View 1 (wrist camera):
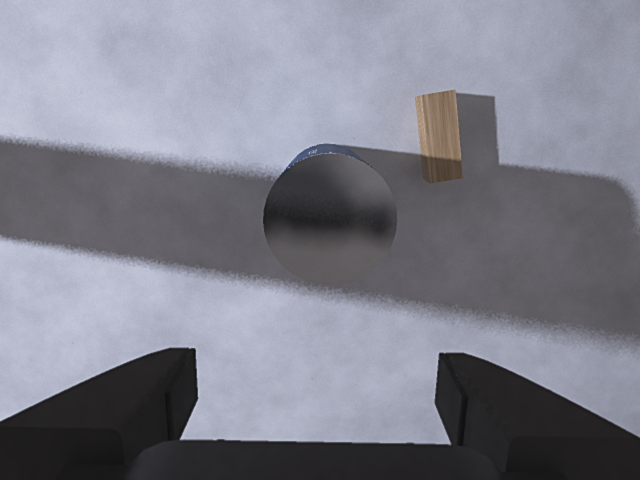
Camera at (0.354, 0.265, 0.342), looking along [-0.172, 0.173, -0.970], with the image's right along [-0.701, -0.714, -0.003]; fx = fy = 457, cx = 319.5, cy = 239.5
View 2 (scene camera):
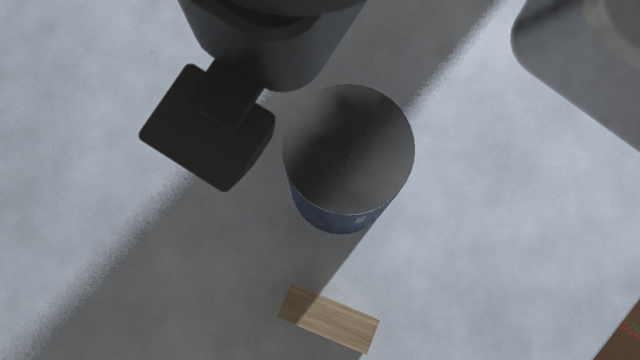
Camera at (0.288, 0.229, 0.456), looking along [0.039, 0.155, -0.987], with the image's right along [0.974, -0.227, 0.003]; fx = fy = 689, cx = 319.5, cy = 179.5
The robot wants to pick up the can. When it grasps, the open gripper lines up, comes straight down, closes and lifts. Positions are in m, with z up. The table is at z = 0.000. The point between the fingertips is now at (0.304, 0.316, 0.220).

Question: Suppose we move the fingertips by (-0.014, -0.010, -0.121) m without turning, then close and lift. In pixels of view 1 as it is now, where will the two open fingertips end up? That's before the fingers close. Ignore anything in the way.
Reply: (285, 262) and (413, 265)

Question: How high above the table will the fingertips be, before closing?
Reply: 0.099 m

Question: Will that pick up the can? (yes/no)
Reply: no

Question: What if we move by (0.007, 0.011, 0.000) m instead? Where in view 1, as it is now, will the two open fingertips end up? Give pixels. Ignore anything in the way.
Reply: (155, 380) and (393, 385)

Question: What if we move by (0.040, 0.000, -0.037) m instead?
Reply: (140, 248) and (338, 251)

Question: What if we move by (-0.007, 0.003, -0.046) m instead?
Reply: (236, 328) and (414, 332)

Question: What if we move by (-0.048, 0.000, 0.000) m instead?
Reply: (310, 470) and (535, 474)
